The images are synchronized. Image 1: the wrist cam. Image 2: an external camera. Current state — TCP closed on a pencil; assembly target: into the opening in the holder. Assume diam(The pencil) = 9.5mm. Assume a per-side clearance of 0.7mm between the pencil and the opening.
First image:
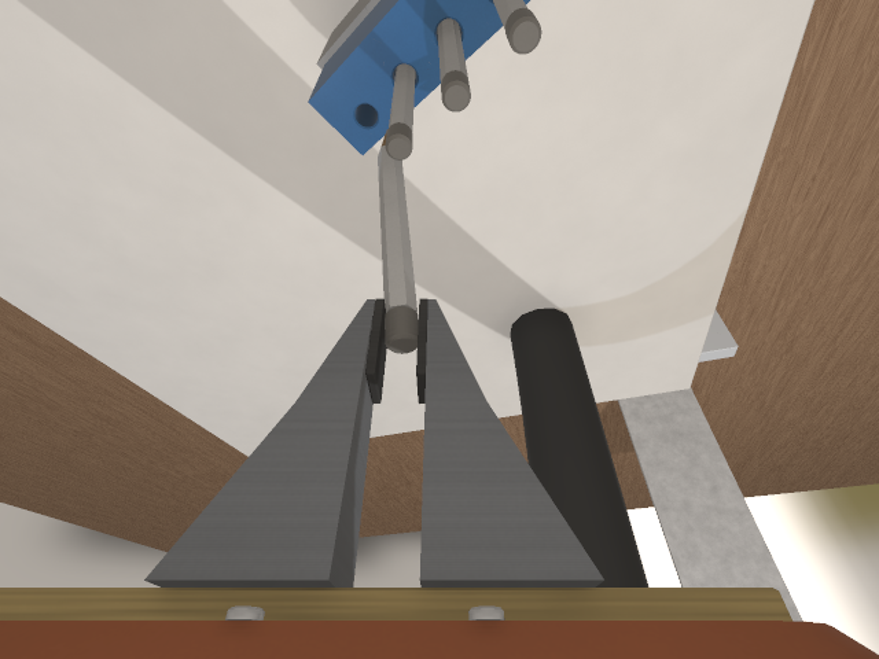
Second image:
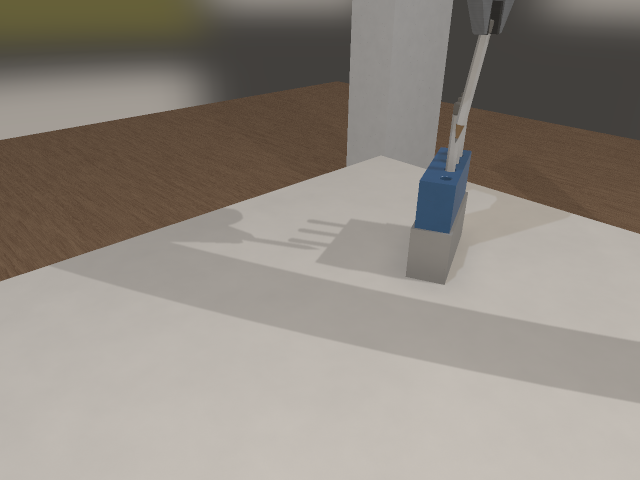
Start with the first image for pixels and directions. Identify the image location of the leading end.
(387, 130)
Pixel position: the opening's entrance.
(366, 116)
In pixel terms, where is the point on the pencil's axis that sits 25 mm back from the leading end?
(390, 164)
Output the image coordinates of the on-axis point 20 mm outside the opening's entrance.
(362, 135)
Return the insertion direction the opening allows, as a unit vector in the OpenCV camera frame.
[-0.02, -0.76, 0.65]
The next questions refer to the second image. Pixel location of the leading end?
(455, 142)
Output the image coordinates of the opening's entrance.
(445, 178)
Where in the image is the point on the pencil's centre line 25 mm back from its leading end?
(462, 116)
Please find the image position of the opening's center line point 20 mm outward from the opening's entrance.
(448, 158)
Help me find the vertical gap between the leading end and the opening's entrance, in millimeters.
31 mm
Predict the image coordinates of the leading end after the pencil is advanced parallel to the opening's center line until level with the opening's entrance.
(451, 173)
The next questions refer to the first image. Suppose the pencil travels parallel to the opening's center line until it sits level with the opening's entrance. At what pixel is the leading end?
(391, 100)
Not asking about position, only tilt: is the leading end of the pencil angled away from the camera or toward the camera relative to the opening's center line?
Toward
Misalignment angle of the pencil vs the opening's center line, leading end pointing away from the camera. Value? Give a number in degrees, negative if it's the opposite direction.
-3
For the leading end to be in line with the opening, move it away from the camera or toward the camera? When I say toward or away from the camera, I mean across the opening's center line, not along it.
Away
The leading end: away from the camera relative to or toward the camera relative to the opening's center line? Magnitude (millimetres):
Toward, 11 mm
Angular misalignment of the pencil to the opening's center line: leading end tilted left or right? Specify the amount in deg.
Left, 6°
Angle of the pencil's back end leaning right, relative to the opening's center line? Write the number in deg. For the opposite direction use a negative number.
6
